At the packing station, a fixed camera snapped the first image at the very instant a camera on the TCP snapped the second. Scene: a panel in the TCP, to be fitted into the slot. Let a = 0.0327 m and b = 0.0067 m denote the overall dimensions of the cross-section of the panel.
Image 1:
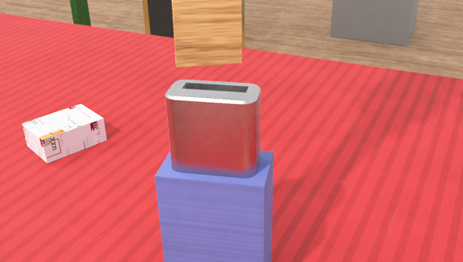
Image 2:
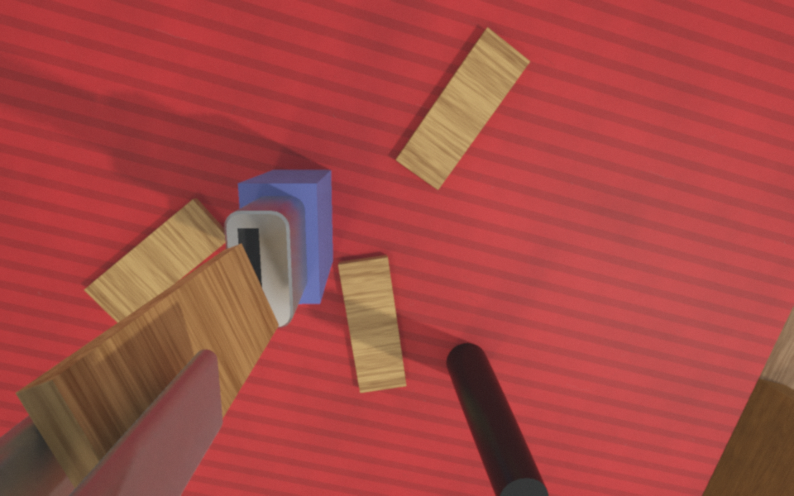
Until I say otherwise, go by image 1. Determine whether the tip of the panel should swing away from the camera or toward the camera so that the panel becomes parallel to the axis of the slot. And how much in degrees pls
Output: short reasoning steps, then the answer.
If it were straight, the panel would be seen about 69° from end-on
It's seen about 72° from end-on
Its rear end leans 72 - 69 = 3° away from the camera, so its tip points toward the camera
=> Away, 3°
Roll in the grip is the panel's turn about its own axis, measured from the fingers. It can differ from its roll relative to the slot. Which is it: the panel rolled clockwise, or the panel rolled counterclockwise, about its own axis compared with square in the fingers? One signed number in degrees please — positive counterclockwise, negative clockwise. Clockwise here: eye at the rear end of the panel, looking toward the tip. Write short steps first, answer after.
Across its tip, its midline runs from (176, 65) to (240, 61)
Square in the fingers, that would run from (177, 61) to (240, 65)
So it's rolled about 21° counterclockwise
=> 21
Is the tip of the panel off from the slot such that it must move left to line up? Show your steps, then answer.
Tip at (208, 63), slot at (215, 87)
Gap along the axis ≈ 14.6 mm
Pushed straight in, it lands at (209, 90)
Its miss has a component of 5.4 px left
Scale that way ≈ 1.93 px/mm
Offset = 5.4 / 1.93 = 2.8 mm
=> No
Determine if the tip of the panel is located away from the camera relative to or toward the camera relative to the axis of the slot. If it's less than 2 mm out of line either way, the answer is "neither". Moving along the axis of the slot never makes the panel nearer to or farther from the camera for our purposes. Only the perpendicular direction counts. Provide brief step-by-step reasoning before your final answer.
Image 1: tip at (208, 63), slot at (215, 87)
Image 2: tip at (252, 287), slot at (250, 271)
Let g be the gap along the axis, d the offset away from image 1's camera, and s the offset to the right in image 1
s ≈ -2.8 mm
In image 1 it looks 12.1 mm out along the axis: 0.92 g + 0.4 d = 12.1
In image 2 it looks 4.2 mm out along the axis: 0.37 g + 0.77 d - 0.52 s = 4.2
Solving: g = 14.7 mm, d = -3.5 mm
=> Toward
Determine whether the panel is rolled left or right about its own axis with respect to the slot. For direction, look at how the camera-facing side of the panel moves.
Right
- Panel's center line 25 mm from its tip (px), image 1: (207, 13)
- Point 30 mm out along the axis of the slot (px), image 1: (213, 31)
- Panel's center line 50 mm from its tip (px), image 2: (195, 350)
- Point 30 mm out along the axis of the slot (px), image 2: (228, 297)
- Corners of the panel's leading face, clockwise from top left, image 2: (224, 249), (241, 243), (279, 324), (262, 330)
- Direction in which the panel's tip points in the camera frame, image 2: [0.00, -0.23, 0.97]
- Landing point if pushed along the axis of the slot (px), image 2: (261, 275)
